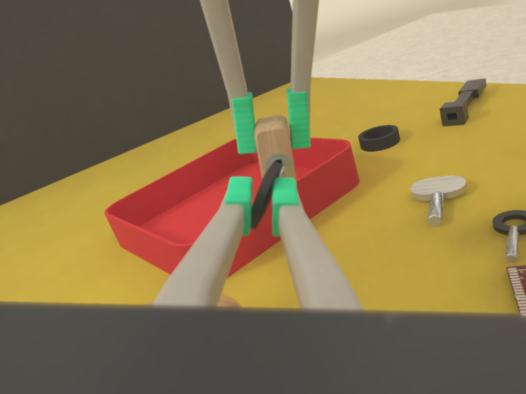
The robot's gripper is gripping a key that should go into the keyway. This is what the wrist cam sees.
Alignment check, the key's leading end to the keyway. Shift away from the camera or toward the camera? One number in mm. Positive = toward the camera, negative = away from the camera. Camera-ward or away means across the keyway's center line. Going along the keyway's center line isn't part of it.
-0.1
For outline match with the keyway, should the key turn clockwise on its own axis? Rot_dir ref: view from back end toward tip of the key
no
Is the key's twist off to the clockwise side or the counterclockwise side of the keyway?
clockwise
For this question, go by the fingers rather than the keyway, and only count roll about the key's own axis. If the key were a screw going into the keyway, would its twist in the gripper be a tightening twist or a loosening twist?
It would be a tightening twist of 17 degrees.
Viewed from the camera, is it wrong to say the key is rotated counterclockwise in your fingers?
Yes
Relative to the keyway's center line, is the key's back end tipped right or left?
left
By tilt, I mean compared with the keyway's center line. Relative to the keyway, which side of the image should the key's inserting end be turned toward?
Left
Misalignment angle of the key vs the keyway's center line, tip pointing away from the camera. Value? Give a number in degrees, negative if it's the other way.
-1
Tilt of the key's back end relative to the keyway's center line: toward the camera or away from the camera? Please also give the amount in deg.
away, 1°
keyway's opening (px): (279, 167)
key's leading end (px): (282, 167)
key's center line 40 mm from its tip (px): (259, 203)
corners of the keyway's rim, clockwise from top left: (274, 160), (281, 159), (283, 174), (277, 175)
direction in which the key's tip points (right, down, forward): [0.25, -0.38, 0.89]
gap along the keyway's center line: 1.6 mm
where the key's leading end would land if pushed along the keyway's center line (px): (282, 166)
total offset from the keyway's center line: 1.3 mm
